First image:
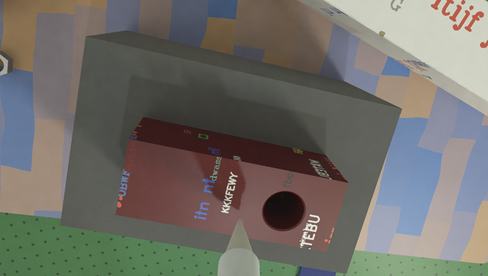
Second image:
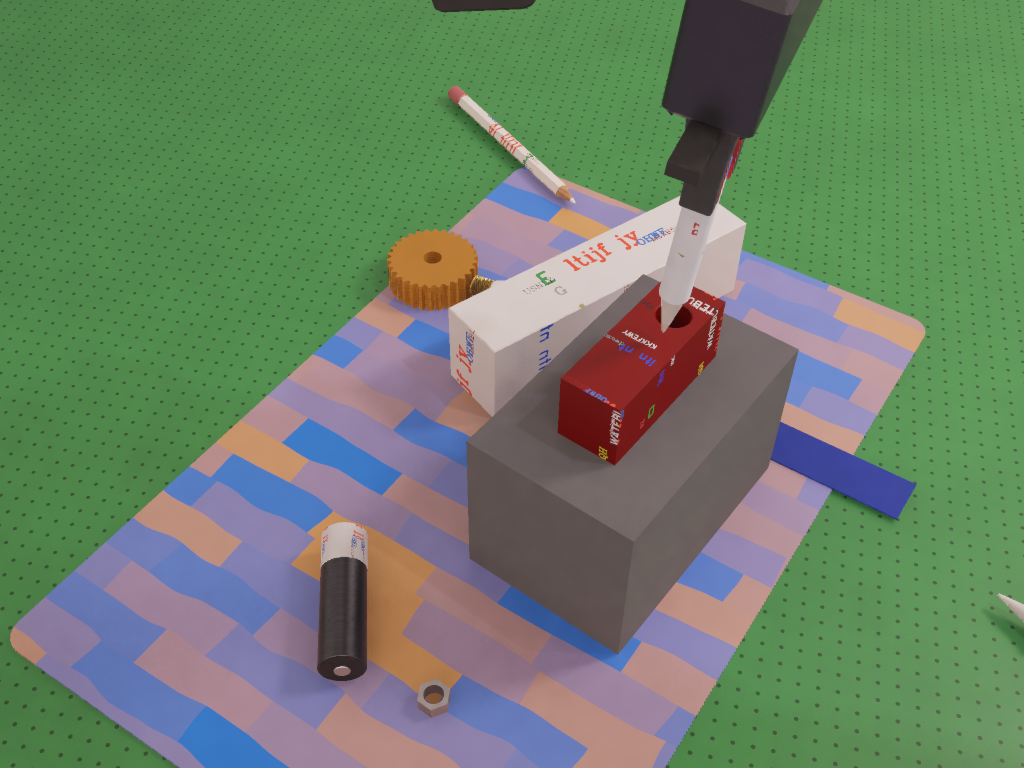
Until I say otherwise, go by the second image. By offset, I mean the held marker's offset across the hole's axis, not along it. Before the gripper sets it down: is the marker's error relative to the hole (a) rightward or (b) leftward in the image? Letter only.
b

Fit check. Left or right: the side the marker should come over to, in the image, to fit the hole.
Right

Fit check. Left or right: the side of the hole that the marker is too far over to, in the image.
Left

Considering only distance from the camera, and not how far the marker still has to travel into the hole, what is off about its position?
It is too close to the camera

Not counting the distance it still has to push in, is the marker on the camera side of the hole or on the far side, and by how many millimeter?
On the camera side, 16.4 mm.

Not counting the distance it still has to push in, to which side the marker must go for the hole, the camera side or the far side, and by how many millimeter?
To the far side, 16.4 mm.

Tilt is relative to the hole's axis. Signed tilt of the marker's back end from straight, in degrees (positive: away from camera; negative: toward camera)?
-6°

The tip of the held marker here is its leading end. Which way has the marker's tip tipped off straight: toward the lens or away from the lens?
Away from the lens, by 6°.

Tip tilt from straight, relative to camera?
6° away from the camera.

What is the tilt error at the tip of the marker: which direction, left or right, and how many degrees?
Left, 5°

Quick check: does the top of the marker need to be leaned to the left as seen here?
Yes.

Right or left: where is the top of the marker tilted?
right
